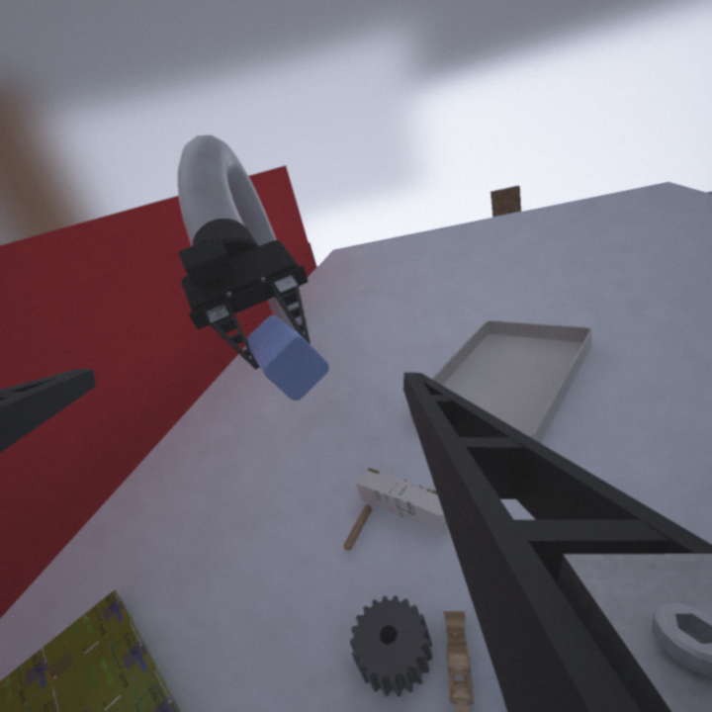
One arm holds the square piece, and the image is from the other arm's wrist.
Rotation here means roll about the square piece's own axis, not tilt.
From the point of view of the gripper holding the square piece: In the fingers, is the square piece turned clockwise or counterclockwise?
Clockwise
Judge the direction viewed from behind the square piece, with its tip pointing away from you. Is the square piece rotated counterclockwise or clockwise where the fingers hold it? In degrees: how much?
Clockwise, 20°
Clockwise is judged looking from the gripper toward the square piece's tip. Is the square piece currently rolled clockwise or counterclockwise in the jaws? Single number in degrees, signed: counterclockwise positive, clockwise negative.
-20
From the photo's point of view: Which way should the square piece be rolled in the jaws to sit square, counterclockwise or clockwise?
Clockwise
